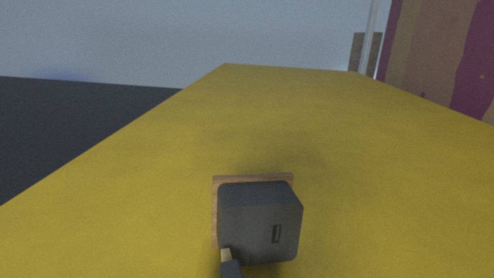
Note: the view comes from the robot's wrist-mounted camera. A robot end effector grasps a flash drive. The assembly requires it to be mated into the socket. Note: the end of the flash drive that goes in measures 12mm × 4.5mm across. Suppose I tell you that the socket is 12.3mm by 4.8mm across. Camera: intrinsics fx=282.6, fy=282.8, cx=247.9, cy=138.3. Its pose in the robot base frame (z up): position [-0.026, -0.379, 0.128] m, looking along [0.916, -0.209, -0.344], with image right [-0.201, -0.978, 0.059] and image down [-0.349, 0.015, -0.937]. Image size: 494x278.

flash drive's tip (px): (225, 257)
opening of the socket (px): (276, 234)
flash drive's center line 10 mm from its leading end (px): (228, 272)
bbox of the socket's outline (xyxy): [271, 224, 281, 243]
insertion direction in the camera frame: [-0.20, -0.35, 0.92]
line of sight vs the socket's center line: 42.8°
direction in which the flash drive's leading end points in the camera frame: [-0.24, -0.30, 0.92]
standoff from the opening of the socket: 6.7 mm
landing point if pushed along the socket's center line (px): (223, 248)
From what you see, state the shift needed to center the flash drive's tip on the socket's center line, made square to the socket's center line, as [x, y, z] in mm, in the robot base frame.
[0.0, -28.6, 6.5]
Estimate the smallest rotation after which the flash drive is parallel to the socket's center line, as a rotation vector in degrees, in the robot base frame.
[0, -3, -2]
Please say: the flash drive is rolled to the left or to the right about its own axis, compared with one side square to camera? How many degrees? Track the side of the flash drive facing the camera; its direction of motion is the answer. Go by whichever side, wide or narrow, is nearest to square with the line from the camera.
right, 9.1°
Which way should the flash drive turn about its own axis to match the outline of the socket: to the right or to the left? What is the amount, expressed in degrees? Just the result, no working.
right, 3.3°
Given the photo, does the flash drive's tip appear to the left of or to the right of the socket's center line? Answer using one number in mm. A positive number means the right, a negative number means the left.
-29.2
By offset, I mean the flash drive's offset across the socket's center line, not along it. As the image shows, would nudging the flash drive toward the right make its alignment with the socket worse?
No
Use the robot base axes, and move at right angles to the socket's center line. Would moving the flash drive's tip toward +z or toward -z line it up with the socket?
+z
